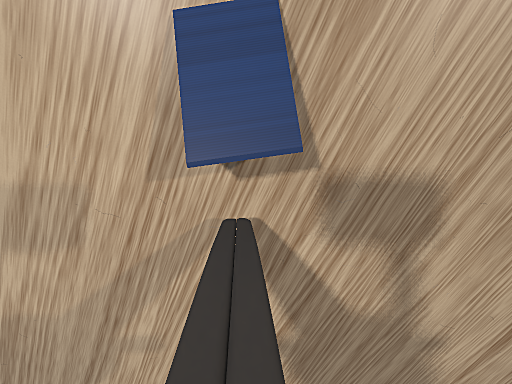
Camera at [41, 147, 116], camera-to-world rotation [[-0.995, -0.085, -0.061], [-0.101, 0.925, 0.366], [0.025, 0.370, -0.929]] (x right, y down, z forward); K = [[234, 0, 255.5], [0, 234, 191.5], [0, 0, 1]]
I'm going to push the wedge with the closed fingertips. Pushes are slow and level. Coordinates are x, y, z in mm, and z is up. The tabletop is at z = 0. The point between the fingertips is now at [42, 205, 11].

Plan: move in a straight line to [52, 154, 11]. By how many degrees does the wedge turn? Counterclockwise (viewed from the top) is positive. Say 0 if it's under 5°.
-13
